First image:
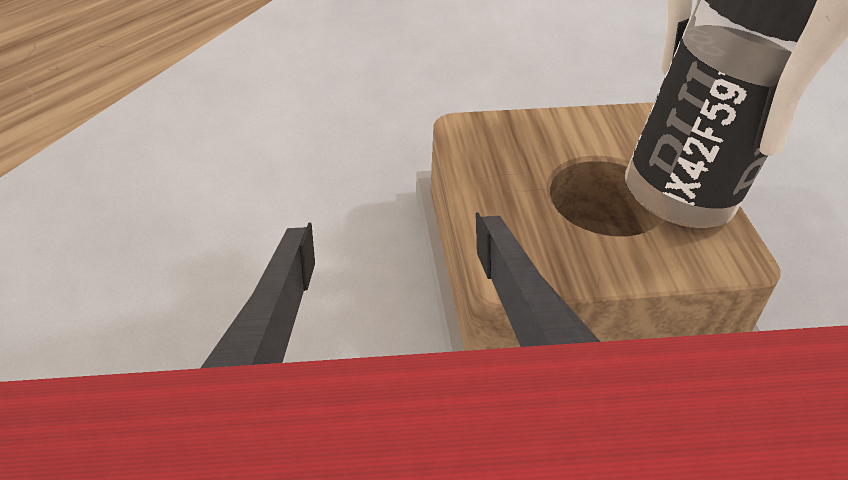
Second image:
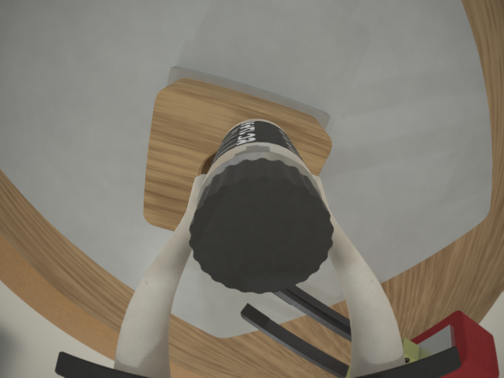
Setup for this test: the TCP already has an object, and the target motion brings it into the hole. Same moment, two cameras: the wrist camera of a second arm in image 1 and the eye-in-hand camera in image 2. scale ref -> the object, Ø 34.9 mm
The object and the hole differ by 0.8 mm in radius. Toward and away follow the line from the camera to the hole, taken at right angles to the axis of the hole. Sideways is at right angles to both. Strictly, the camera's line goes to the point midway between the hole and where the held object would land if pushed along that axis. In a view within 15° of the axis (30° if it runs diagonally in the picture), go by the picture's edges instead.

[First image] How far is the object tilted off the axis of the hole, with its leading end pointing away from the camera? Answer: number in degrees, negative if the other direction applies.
-6

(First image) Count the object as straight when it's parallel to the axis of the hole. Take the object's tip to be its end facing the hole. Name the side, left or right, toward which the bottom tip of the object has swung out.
left

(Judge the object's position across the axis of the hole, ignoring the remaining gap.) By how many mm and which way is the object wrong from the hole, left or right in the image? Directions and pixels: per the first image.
20 mm right
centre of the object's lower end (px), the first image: (677, 195)
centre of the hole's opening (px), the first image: (608, 193)
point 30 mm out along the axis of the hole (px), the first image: (629, 114)
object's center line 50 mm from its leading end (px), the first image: (748, 49)
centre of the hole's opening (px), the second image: (233, 180)
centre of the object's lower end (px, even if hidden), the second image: (256, 153)
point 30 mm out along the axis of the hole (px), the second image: (229, 216)
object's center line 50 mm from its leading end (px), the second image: (259, 199)
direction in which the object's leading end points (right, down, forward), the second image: [0.00, -0.42, 0.91]
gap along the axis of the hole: 3 mm
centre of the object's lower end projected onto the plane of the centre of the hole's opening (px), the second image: (256, 151)
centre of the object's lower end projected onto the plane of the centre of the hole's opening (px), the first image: (675, 201)
